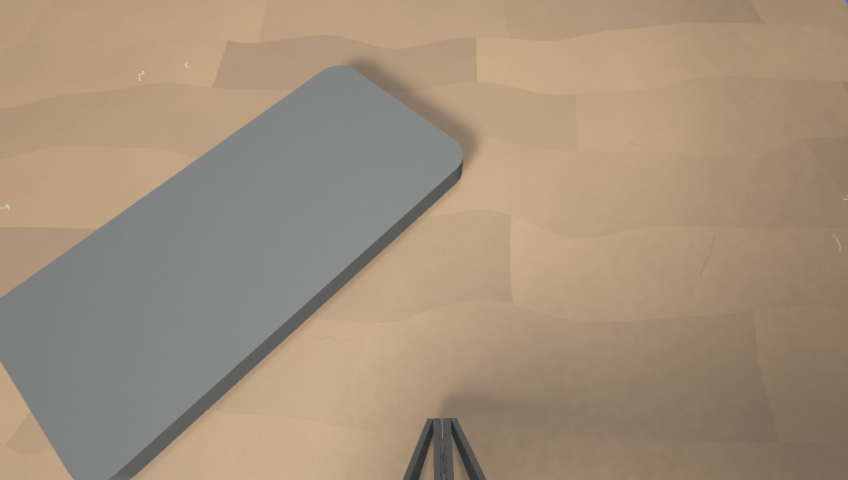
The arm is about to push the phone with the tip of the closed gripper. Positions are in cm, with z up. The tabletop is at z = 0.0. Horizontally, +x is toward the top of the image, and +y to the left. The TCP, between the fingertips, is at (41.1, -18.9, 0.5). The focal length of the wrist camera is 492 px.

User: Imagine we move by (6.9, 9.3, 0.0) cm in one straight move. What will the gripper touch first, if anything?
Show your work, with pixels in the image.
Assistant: Path of the gripper's tip: (442, 425) to (176, 219)
Height above the table: 0.5 cm to 0.5 cm
After 5.2 cm, a finger hits the phone at (294, 315).
Answer: The phone
